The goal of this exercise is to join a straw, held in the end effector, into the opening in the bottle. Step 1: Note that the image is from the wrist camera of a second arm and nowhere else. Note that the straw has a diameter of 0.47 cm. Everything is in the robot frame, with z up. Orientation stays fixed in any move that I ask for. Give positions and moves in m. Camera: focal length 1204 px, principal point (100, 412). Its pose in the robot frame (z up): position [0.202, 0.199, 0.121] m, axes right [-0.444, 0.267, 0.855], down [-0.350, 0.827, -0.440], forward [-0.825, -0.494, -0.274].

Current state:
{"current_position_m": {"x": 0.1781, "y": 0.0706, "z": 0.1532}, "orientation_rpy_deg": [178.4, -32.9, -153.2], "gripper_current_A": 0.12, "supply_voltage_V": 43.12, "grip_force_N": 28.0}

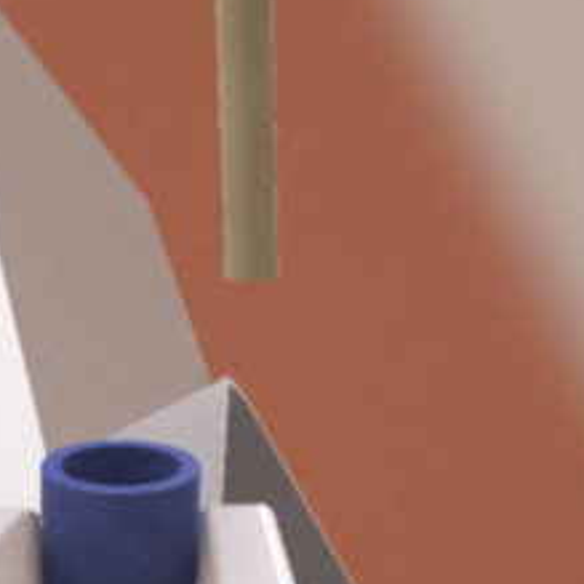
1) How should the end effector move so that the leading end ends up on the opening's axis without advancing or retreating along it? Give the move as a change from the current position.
{"x": 0.0002, "y": -0.0083, "z": -0.0109}
